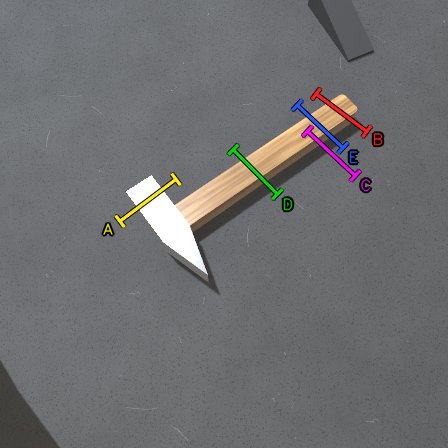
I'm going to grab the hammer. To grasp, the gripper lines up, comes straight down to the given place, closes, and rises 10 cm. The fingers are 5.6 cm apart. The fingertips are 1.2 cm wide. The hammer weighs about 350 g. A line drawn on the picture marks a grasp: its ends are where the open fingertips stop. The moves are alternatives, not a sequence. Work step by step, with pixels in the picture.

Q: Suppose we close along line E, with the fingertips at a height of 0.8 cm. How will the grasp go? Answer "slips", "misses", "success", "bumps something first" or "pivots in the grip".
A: Open fingertips: [297, 105] and [343, 147]
Way in: clear.
The fingers overlap it by 1.0 cm from their tips.
Width at the pads: 2.1 cm
Once gripped, the pads press on it head-on.
Weight: about 350 g
Center of mass: [179, 216], 14.6 cm horizontally from the middle of where it's gripped
That's more twist than the pads can resist.
Answer: pivots in the grip

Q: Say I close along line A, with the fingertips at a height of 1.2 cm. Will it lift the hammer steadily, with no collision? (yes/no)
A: Open fingertips: [119, 221] and [176, 179]
Way in: clear.
The fingers overlap it by 1.2 cm from their tips.
Width at the pads: 2.3 cm
Once gripped, the pads press on it head-on.
Weight: about 350 g
Center of mass: [179, 216], 2.9 cm horizontally from the middle of where it's gripped
The pads can hold that.
Answer: yes
